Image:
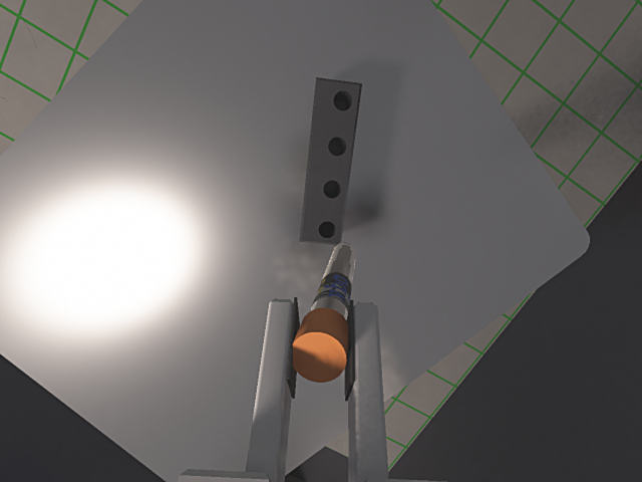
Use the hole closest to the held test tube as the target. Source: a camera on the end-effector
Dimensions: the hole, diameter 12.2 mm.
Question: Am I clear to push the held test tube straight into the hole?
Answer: Not yet. Tilt the held test tube's tail end 10 degrees right, pivoting on its leading end. Move the held test tube 4.3 mm left and 5.9 mm down in the image. Then push it straight in.
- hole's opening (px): x=327, y=229
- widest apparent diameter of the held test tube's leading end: 21 px
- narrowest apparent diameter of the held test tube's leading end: 20 px
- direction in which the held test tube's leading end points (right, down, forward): [0.14, -0.25, 0.96]
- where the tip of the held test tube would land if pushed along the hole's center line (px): x=333, y=221
